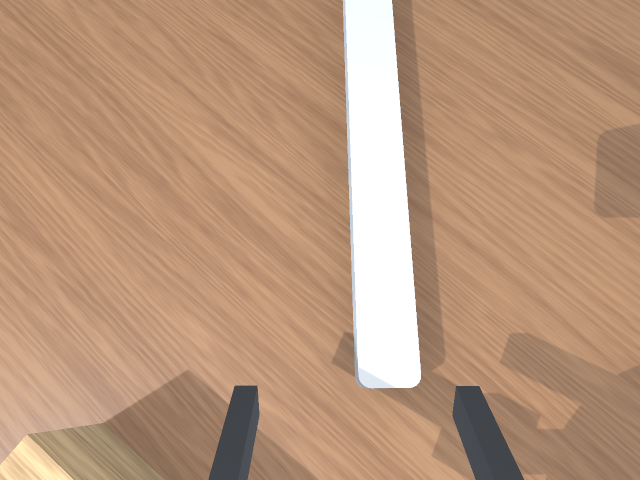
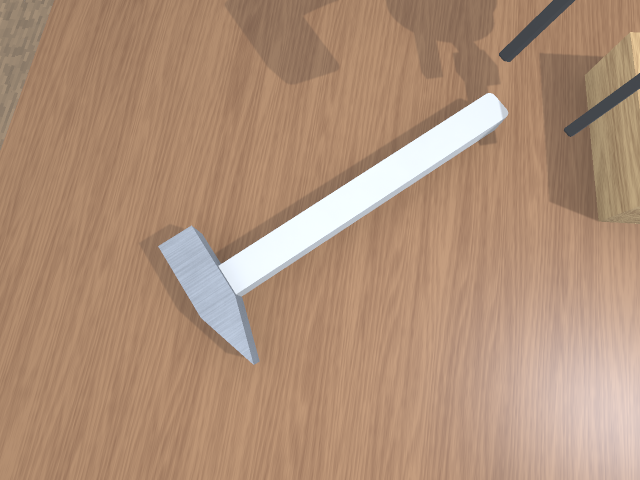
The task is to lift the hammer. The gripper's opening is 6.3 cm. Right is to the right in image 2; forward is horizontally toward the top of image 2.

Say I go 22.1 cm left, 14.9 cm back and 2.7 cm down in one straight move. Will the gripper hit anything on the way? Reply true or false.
true
